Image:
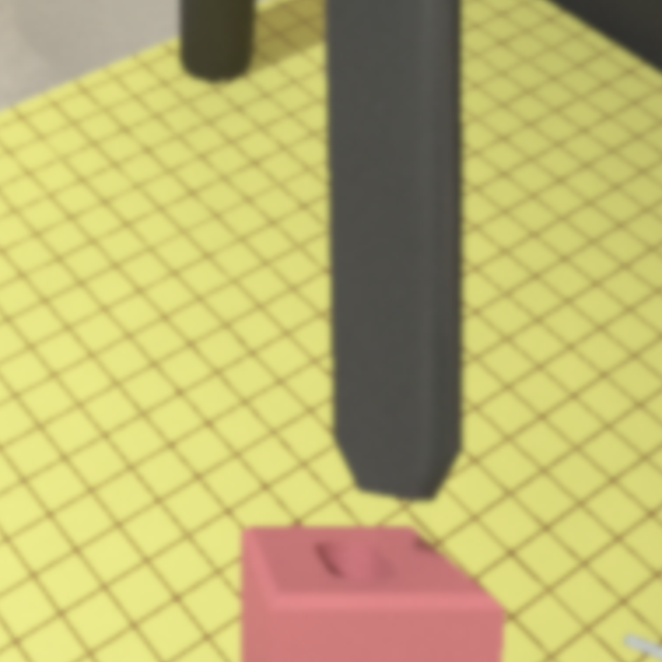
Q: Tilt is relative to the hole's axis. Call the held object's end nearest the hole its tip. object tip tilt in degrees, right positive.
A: 2

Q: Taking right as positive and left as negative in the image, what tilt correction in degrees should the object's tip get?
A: -2°

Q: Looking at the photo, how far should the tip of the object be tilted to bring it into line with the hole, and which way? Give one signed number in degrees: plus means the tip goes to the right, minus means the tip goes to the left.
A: -2°

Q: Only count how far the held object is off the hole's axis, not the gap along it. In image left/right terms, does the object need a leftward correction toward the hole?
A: Yes

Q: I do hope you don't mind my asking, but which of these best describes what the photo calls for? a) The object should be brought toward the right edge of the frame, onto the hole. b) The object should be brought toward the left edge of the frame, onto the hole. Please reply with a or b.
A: b

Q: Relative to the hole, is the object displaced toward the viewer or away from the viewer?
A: Toward the viewer
